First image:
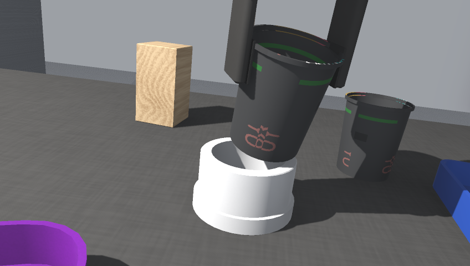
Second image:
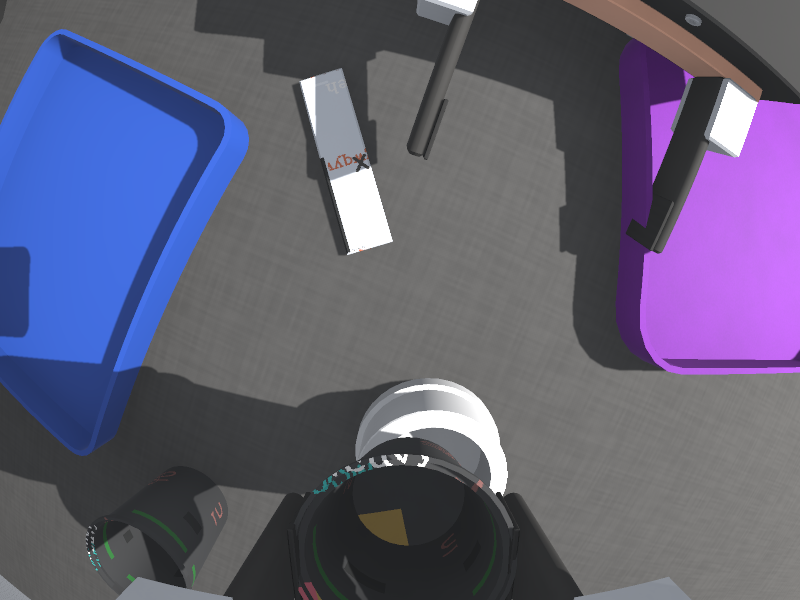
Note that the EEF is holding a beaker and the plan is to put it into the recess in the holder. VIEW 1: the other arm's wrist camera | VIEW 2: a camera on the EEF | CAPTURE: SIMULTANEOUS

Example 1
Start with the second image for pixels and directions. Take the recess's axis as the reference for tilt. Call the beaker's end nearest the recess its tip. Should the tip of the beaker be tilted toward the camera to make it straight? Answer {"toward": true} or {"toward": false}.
{"toward": true}
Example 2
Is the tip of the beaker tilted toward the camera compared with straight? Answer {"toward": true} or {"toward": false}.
{"toward": false}
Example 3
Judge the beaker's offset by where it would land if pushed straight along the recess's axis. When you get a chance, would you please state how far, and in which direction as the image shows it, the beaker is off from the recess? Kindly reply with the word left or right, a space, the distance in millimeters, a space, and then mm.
left 7 mm
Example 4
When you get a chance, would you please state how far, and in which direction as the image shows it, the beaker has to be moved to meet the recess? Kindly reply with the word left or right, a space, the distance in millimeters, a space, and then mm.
right 7 mm
